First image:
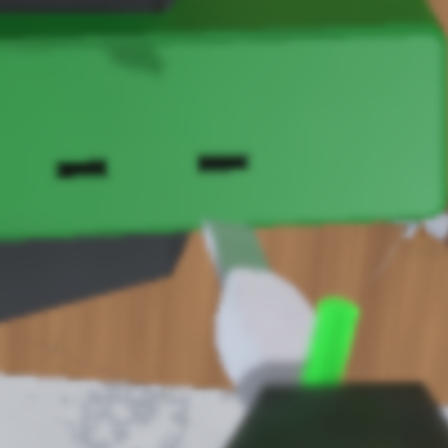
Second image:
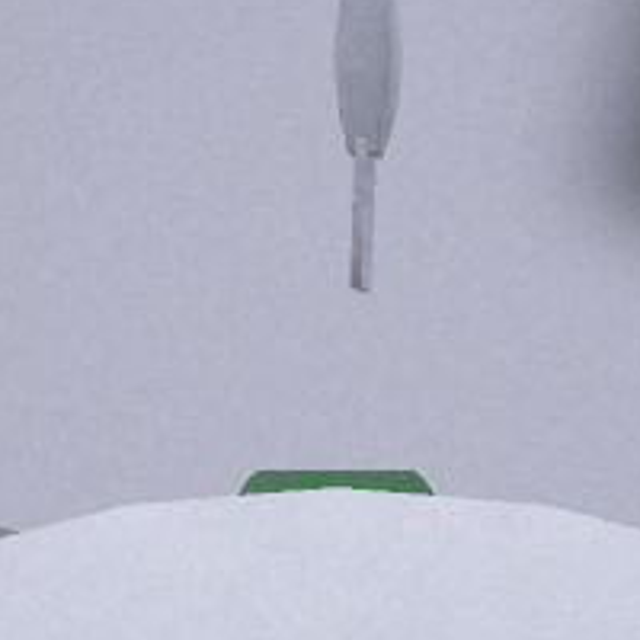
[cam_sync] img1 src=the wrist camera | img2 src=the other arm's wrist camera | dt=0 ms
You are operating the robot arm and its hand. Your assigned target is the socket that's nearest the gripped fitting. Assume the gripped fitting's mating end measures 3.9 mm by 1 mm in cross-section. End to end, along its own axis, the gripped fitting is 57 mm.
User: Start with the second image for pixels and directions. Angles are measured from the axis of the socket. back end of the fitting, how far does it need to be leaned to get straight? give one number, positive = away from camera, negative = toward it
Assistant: -5.9°
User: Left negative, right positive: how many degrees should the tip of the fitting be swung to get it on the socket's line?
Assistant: 1.9°
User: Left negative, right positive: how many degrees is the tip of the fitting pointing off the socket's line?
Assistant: -1.9°
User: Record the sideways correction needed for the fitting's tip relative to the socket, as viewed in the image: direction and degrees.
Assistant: Right, 1.9°
